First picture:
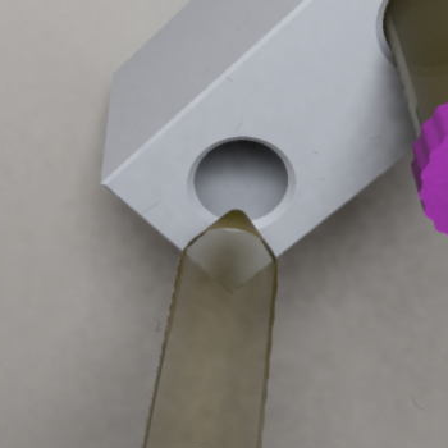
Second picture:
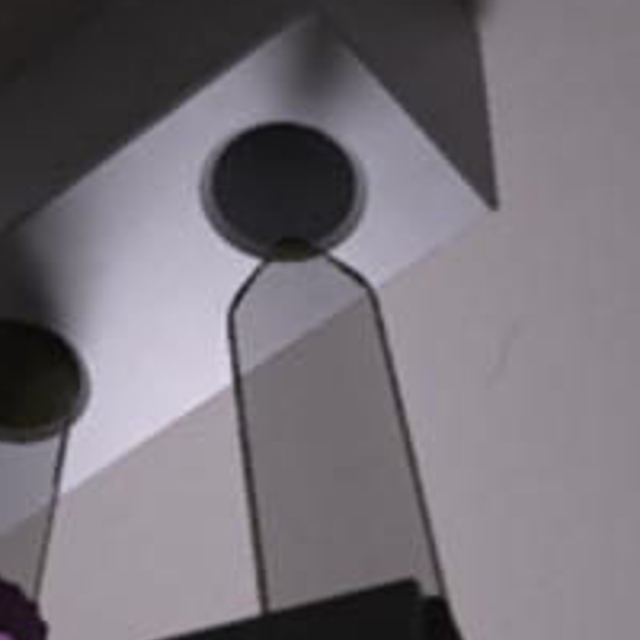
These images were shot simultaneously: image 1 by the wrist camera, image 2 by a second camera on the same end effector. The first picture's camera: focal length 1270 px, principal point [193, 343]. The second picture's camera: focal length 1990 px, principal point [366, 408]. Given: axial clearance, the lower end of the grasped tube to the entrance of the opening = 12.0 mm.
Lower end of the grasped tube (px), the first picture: [236, 219]
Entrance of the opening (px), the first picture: [241, 185]
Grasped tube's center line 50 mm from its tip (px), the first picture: [206, 418]
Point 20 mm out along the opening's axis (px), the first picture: [245, 246]
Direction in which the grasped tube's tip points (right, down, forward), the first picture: [0.11, -0.63, 0.77]
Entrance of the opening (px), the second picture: [283, 191]
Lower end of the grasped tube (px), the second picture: [291, 251]
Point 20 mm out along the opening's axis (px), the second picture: [278, 288]
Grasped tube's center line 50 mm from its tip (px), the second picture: [341, 535]
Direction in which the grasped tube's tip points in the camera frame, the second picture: [-0.12, -0.57, 0.81]
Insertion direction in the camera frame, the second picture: [0.00, -0.60, 0.80]
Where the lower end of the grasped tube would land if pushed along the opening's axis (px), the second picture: [294, 195]
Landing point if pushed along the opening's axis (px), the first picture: [234, 183]

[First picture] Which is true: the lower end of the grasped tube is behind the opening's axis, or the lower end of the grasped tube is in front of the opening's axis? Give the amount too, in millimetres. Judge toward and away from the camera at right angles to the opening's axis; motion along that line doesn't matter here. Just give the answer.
0 mm

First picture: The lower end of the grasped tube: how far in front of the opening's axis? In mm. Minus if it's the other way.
0

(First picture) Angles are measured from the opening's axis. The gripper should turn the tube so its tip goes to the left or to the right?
So the tip goes to the left.

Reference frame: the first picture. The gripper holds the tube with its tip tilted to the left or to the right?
The tip is tilted to the right.

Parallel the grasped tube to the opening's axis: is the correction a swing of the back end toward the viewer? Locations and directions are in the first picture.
Yes

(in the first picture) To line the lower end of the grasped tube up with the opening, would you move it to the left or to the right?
Right

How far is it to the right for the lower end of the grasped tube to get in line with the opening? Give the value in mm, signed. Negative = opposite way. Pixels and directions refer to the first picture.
+1

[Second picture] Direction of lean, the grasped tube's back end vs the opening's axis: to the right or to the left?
Right

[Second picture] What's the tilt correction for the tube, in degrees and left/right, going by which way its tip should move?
7° right
